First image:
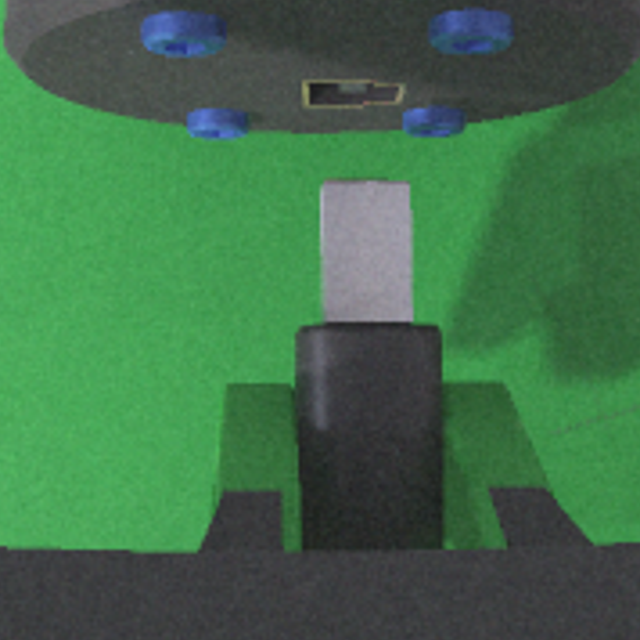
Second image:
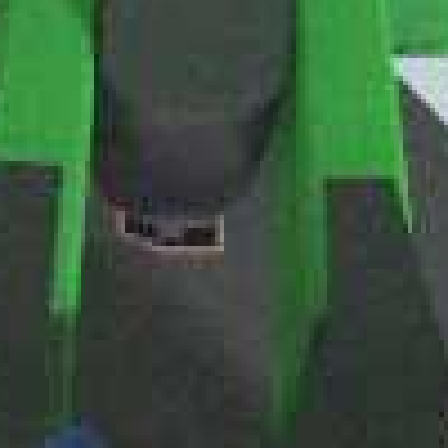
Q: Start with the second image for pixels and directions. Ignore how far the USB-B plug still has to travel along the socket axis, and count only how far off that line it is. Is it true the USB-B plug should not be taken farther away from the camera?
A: No
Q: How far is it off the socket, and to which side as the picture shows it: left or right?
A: 0.7 mm to the left
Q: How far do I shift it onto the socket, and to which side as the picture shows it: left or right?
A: 0.7 mm to the right
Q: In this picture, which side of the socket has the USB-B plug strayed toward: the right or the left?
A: It has strayed toward the left.
